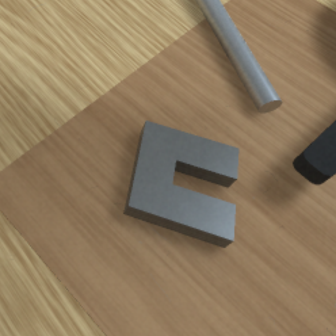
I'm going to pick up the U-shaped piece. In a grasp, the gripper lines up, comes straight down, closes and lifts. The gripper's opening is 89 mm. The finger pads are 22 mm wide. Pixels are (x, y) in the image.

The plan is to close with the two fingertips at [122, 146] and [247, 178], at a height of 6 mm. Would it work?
Yes.
